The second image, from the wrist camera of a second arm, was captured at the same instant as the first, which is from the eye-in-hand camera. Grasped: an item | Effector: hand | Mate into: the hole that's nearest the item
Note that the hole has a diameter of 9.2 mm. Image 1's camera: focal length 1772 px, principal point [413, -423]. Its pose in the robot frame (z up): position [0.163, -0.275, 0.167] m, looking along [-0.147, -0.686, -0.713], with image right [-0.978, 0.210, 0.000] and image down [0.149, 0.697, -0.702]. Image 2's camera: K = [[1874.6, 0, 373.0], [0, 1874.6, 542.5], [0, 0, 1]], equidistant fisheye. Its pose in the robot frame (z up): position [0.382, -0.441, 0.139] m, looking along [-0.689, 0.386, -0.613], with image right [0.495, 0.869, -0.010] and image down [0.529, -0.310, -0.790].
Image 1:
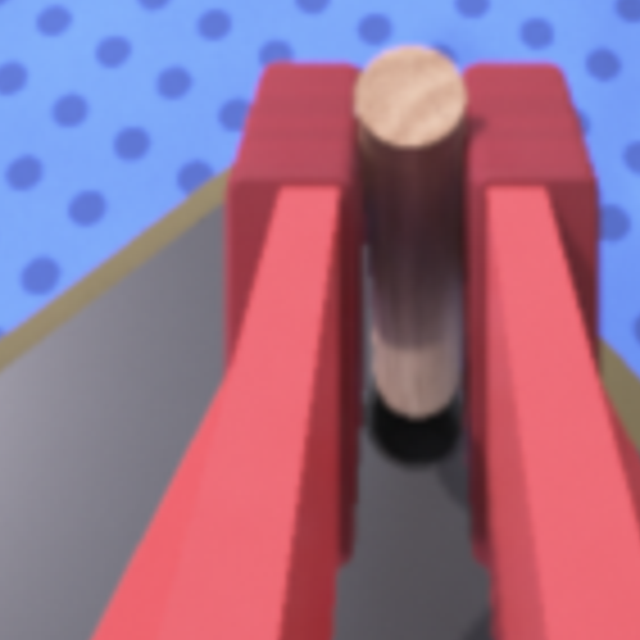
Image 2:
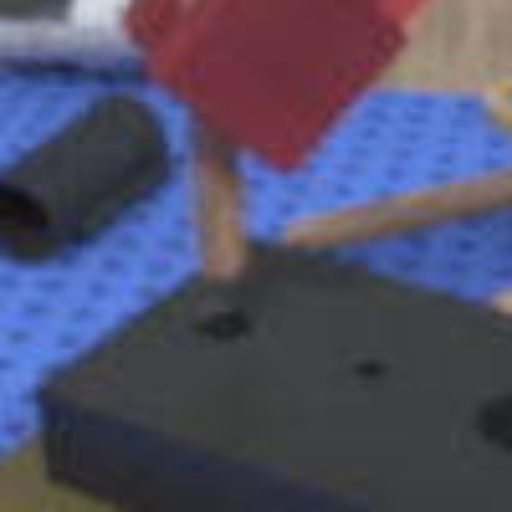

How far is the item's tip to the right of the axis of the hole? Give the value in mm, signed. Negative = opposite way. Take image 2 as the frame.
0.1
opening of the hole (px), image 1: [417, 413]
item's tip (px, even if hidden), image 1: [417, 384]
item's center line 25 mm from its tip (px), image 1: [415, 274]
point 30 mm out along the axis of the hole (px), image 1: [418, 286]
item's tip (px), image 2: [221, 279]
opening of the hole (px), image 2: [224, 322]
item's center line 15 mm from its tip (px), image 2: [217, 194]
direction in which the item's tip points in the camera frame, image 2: [0.00, 0.78, 0.62]
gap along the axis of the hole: 7.8 mm
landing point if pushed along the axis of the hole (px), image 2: [224, 322]
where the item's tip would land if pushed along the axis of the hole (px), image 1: [417, 414]
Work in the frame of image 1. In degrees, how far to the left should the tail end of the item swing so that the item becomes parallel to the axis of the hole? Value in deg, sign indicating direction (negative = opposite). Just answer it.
-0.7
